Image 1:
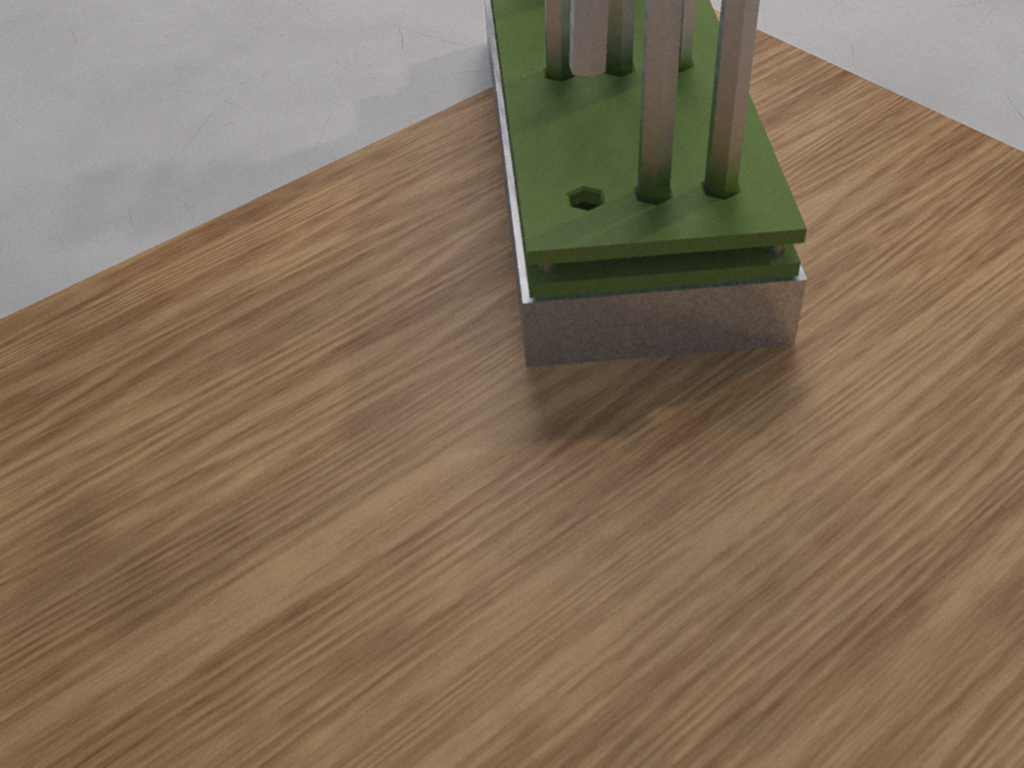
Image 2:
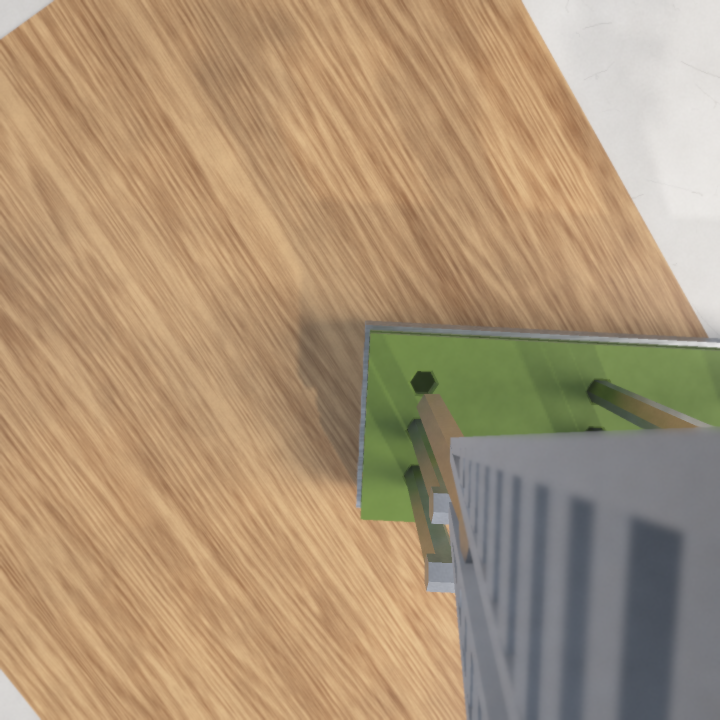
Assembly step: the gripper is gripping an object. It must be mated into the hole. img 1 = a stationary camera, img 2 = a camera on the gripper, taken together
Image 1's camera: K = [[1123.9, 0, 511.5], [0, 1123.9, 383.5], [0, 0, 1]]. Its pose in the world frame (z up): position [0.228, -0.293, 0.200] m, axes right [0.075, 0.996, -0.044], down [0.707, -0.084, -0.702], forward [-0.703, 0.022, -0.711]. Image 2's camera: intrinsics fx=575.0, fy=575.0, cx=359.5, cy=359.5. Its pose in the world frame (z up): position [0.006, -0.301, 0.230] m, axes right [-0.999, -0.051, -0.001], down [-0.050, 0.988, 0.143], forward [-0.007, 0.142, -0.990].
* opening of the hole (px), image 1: (585, 198)
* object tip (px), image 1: (587, 70)
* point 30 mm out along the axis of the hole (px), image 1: (586, 100)
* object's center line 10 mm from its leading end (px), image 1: (588, 32)
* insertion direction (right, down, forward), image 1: [0.04, 0.70, 0.71]
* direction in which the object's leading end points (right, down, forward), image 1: [0.01, 0.70, 0.71]
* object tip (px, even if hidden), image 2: (431, 406)
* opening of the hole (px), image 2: (423, 383)
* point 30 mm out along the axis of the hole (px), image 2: (433, 400)
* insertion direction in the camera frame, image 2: [0.00, -0.14, 0.99]
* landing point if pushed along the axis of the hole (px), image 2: (418, 382)
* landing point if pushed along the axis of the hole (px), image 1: (586, 202)
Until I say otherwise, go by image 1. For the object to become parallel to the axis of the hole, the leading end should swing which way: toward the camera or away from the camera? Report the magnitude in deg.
0°
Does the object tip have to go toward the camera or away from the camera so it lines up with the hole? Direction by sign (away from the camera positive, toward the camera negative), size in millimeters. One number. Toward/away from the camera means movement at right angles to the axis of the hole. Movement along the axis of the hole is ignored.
1.9
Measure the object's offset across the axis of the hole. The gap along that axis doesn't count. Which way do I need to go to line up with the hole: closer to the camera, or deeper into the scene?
Deeper into the scene.
